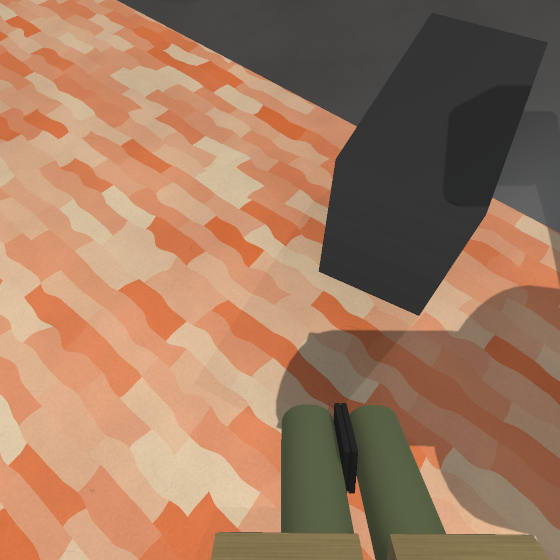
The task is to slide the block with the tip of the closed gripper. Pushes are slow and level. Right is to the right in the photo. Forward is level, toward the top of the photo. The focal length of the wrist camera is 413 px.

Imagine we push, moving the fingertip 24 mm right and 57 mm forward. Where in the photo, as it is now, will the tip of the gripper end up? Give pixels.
[396, 248]

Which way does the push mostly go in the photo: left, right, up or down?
up

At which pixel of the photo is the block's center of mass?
[425, 164]

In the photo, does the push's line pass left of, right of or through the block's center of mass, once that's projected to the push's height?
Through it

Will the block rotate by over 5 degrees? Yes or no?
No

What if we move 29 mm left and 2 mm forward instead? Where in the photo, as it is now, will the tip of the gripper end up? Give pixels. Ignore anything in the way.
[231, 412]

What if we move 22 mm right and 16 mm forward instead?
[411, 364]

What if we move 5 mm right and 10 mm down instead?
[351, 429]
